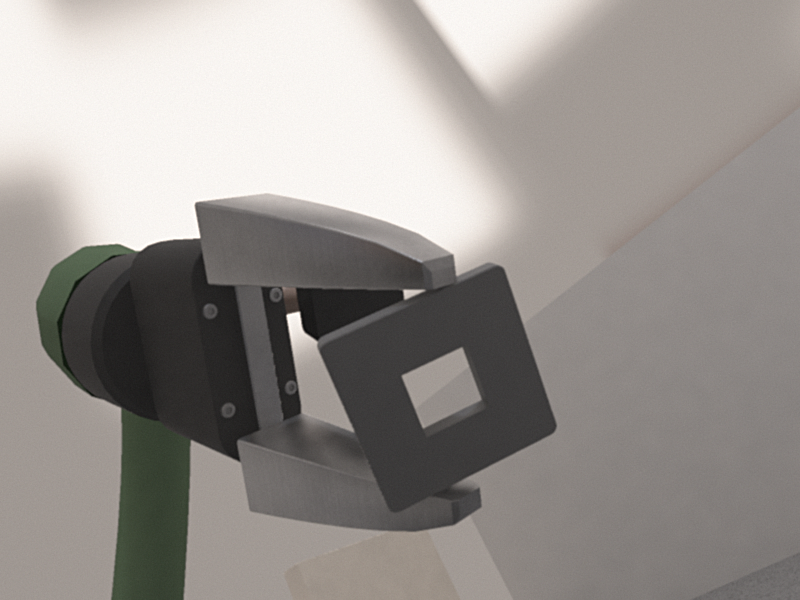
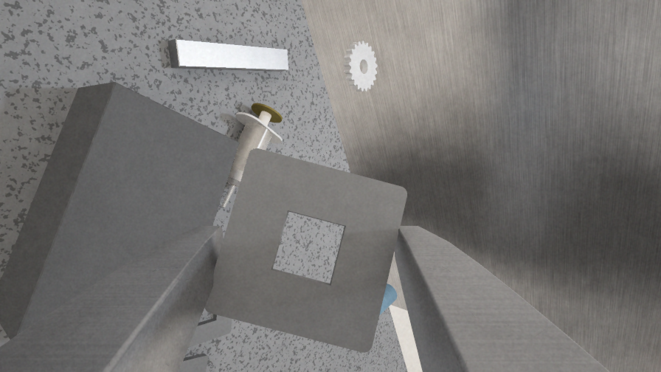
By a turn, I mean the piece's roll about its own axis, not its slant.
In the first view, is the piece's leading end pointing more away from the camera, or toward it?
toward

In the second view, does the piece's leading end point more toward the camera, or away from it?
away

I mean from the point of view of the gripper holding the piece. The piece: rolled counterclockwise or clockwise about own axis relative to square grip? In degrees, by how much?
clockwise, 15 degrees
